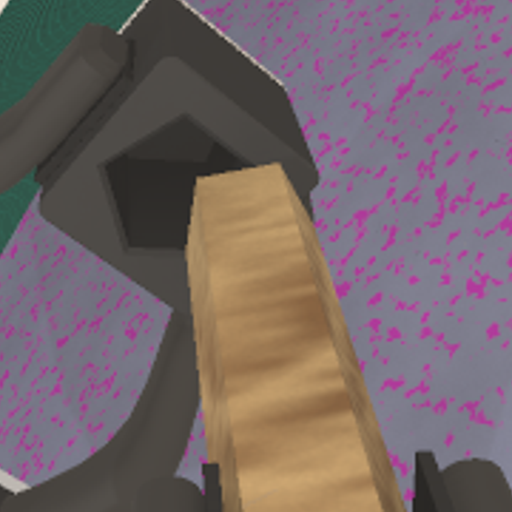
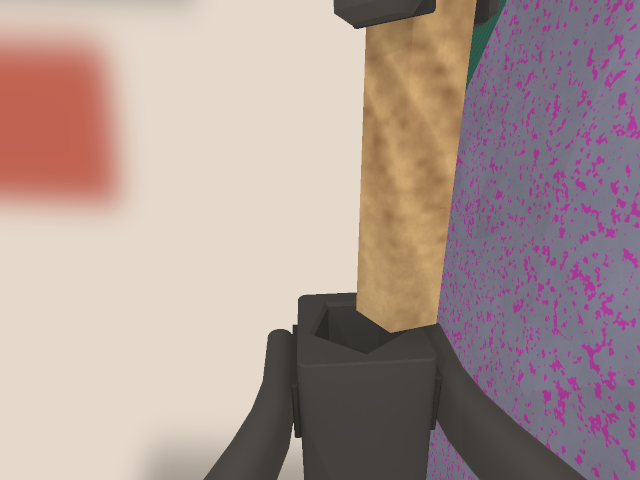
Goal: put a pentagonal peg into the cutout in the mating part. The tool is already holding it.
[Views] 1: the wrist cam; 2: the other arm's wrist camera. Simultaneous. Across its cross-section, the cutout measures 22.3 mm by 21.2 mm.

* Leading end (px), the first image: (246, 220)
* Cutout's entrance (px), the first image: (179, 194)
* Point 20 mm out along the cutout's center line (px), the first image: (186, 257)
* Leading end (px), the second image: (396, 310)
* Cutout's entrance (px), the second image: (358, 321)
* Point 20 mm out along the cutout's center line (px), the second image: (359, 246)
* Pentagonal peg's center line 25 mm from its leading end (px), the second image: (404, 216)
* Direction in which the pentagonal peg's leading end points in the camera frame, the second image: [0.00, 0.93, 0.37]
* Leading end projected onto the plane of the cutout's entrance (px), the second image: (396, 312)
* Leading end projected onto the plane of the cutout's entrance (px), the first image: (246, 218)

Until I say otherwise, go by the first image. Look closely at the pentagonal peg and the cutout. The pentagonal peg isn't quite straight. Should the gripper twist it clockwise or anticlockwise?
anticlockwise

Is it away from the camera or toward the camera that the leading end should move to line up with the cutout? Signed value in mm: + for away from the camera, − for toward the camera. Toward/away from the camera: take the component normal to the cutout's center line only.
-5.6

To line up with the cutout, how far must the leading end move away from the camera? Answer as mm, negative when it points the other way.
-5.6

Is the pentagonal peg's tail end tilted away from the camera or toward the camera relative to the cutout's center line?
Away
